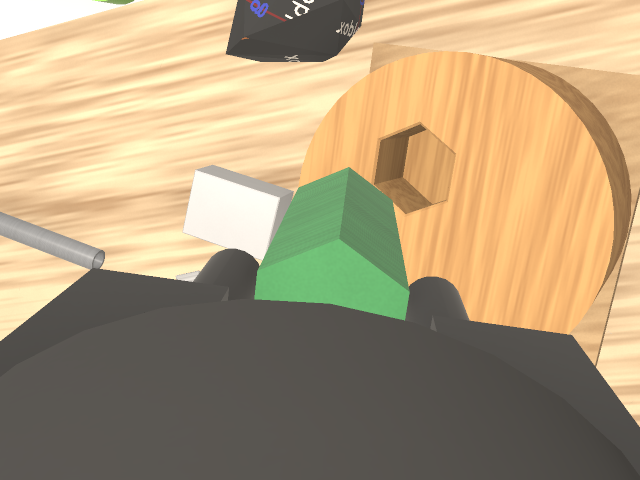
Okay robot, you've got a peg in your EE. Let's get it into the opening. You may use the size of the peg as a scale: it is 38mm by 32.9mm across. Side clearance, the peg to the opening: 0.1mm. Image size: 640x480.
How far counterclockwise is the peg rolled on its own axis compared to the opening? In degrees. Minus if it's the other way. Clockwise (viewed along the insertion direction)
0
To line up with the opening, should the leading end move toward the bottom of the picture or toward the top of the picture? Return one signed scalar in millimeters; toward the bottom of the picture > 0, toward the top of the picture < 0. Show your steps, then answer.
Leading end at (341, 220), opening at (412, 170)
Gap along the axis ≈ 59.5 mm
Pushed straight in, it lands at (406, 199)
Its miss has a component of 26.4 px toward the bottom of the picture
Scale that way ≈ 2.38 px/mm
Offset = 26.4 / 2.38 = 11.1 mm
Answer: -11.1
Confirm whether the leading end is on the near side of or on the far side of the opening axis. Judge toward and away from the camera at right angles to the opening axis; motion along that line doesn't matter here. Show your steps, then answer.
Leading end at (341, 220), opening at (412, 170)
Gap along the axis ≈ 59.5 mm
Pushed straight in, it lands at (406, 199)
Its miss has a component of 13.3 px to the far side
Scale that way ≈ 2.22 px/mm
Offset = 13.3 / 2.22 = 6.0 mm
Answer: far side
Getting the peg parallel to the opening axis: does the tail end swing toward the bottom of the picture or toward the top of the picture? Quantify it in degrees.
up, 11°
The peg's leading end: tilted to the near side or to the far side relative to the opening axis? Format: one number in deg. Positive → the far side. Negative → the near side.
23
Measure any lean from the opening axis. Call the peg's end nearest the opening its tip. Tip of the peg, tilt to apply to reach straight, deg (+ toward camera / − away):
23°
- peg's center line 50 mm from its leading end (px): (336, 260)
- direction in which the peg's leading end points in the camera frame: [0.06, -0.26, 0.96]
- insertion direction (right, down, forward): [0.48, -0.18, 0.86]
